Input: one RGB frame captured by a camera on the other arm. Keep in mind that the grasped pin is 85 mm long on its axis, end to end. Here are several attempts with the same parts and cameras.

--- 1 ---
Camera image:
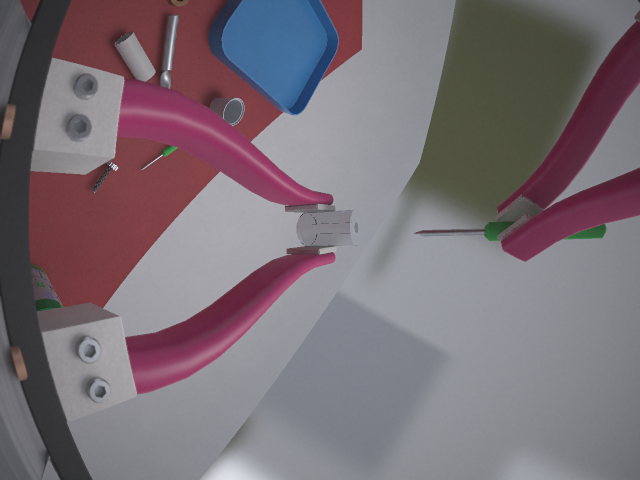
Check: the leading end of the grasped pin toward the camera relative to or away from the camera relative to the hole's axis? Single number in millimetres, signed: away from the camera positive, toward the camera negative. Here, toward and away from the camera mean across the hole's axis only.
5.3

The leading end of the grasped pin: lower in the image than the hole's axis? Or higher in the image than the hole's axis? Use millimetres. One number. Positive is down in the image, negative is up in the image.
3.1

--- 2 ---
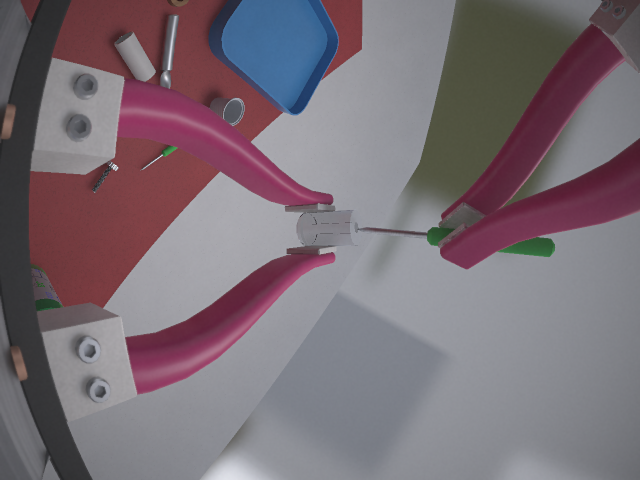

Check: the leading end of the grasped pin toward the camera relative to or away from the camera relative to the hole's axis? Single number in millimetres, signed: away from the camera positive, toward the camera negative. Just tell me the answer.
0.7

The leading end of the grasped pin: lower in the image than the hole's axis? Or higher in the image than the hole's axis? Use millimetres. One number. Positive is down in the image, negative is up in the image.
0.7

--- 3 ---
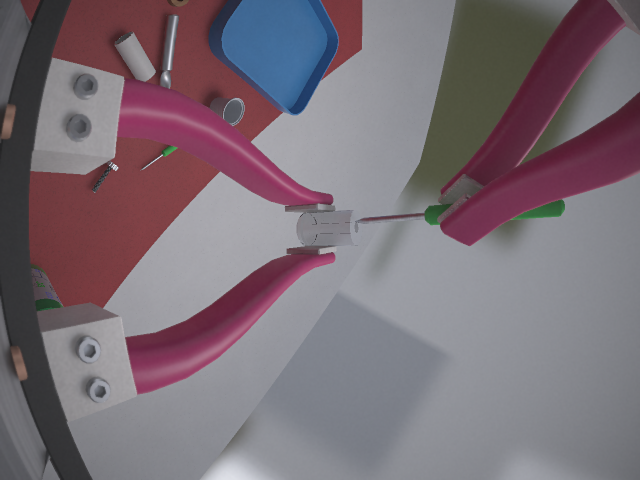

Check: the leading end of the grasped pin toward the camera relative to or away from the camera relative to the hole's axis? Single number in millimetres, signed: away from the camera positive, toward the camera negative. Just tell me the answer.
-1.7

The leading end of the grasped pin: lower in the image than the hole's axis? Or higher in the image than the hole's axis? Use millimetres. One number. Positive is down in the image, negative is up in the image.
-2.6
